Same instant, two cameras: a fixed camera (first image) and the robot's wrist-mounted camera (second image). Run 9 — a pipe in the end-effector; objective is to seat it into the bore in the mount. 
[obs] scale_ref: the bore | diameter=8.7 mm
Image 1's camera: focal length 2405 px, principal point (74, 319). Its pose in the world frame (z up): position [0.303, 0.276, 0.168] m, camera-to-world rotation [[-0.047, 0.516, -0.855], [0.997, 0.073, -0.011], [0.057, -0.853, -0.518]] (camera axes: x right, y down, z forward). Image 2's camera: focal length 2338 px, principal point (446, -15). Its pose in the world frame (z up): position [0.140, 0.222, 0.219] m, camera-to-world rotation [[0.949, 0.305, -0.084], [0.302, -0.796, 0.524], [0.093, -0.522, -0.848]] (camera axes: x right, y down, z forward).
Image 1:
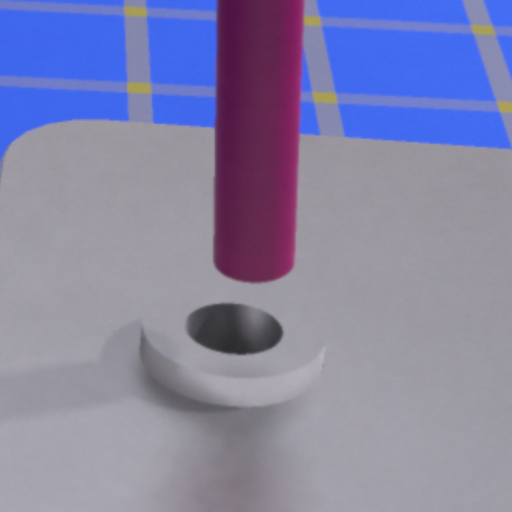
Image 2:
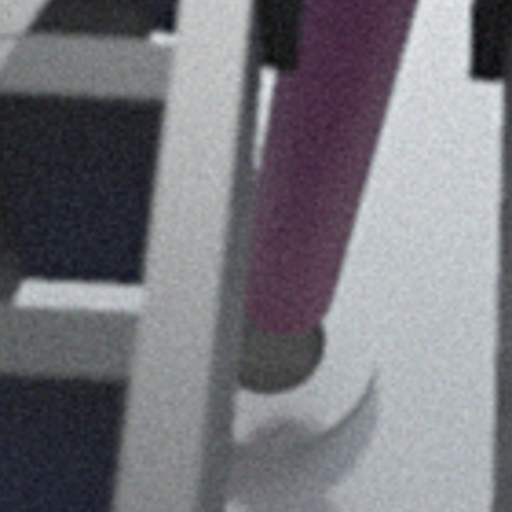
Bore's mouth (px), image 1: (233, 328)
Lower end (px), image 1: (253, 260)
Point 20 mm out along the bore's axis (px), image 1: (255, 125)
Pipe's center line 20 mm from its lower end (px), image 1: (259, 55)
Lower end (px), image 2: (286, 288)
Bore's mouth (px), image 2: (268, 339)
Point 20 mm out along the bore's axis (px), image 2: (276, 220)
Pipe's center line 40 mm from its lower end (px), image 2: (340, 55)
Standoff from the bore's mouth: 8 mm
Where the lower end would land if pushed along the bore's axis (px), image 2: (283, 330)
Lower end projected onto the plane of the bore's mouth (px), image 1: (245, 334)

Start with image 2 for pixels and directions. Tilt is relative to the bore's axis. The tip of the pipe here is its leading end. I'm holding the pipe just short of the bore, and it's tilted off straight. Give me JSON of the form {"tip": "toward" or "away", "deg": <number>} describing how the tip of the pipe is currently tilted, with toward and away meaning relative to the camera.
{"tip": "away", "deg": 5.2}

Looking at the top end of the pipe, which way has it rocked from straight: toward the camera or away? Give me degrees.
Toward the camera, 5.2°

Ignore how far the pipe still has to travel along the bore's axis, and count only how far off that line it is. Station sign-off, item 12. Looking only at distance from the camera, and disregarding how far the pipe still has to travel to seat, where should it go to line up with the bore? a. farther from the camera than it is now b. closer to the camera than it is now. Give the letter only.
b

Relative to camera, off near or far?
Far

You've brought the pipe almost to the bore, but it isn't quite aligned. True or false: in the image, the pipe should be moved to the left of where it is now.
True

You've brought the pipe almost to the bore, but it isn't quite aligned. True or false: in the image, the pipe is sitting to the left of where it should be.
False

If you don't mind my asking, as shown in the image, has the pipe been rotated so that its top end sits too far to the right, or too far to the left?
Its top end sits 2.7° too far to the right.

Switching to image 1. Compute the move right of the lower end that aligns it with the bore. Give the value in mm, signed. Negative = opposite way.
-1

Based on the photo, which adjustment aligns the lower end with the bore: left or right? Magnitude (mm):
Left, 1 mm

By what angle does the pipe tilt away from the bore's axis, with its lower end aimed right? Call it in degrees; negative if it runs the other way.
4.0
